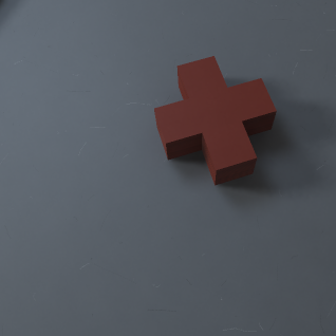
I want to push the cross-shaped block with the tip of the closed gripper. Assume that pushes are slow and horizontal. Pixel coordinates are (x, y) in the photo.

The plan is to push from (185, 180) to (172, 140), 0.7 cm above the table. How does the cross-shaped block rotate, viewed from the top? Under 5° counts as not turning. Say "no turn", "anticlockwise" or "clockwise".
clockwise
